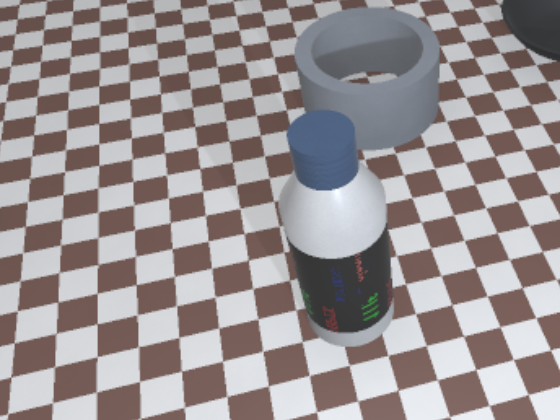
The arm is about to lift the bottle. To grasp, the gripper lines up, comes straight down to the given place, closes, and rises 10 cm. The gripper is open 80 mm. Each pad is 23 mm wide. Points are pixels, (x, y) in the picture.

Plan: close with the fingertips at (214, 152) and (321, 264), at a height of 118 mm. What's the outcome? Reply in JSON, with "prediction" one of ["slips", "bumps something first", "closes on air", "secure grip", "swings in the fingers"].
{"prediction": "closes on air"}
